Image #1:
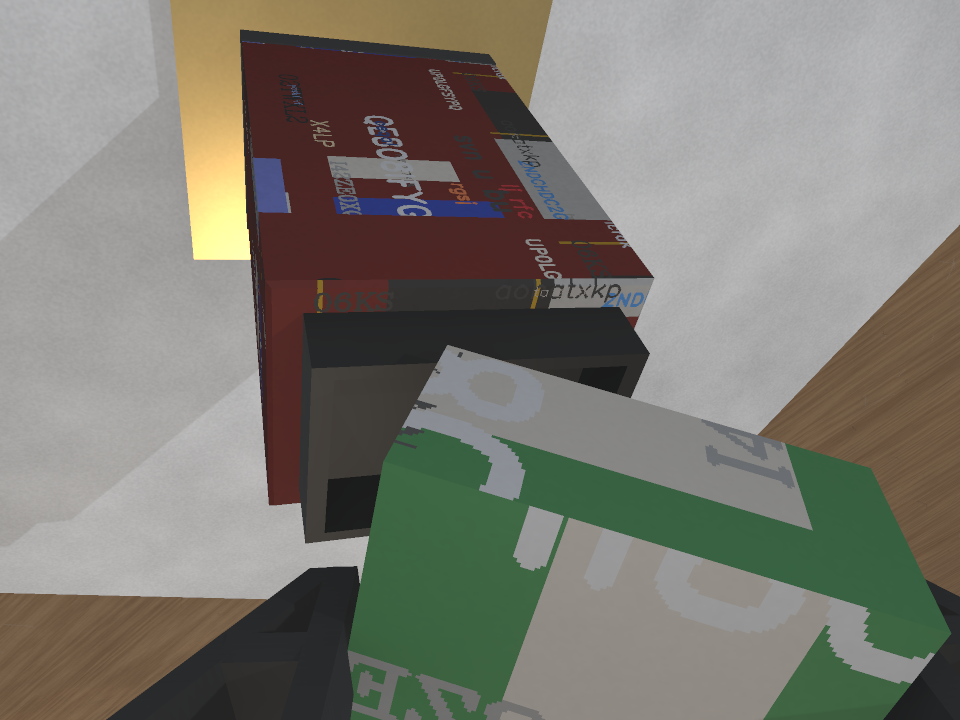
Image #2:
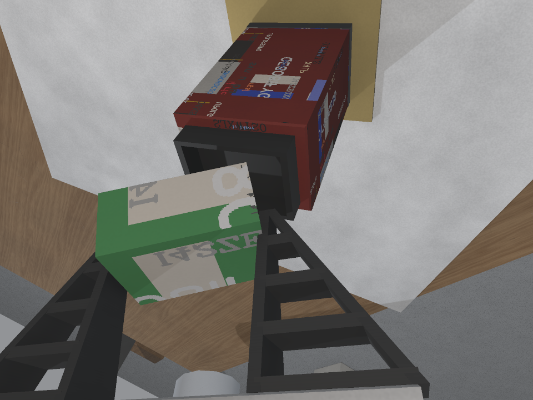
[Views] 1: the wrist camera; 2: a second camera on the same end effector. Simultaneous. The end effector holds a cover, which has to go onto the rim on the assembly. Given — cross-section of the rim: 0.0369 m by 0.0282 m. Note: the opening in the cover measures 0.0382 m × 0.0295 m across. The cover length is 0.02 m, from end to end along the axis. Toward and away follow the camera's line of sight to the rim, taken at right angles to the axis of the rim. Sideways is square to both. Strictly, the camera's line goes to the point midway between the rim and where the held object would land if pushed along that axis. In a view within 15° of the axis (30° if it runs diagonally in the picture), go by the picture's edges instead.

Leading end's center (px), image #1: (604, 530)
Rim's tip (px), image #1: (471, 452)
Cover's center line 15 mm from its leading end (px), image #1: (597, 640)
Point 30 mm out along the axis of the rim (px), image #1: (558, 709)
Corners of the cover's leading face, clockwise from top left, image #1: (448, 343), (870, 466), (735, 687), (395, 580)
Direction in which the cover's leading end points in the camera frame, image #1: [0.19, -0.45, 0.87]
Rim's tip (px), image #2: (235, 182)
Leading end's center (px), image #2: (187, 209)
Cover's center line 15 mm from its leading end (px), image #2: (192, 251)
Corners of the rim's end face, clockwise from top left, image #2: (173, 140), (286, 153), (293, 220), (195, 204)
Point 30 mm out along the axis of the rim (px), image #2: (195, 254)
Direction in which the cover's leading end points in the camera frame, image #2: [-0.20, -0.80, 0.57]
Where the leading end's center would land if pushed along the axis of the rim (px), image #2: (205, 181)
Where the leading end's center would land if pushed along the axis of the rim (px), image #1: (560, 437)

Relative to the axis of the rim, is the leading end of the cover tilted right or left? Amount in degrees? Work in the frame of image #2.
Left, 30.1 degrees

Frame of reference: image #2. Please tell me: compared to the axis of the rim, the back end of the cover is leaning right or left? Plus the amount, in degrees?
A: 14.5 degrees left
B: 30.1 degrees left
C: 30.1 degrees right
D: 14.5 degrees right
C

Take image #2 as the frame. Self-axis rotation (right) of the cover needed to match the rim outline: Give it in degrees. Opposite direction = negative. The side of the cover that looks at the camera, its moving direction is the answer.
-2.6

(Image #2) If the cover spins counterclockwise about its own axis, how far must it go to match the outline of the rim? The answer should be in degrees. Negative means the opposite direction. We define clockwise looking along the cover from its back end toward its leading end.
+2.6

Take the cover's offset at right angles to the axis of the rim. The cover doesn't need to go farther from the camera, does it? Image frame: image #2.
No, it doesn't.

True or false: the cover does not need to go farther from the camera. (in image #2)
True

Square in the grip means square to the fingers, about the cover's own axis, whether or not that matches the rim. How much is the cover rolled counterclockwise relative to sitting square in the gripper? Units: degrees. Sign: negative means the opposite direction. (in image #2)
-13.7
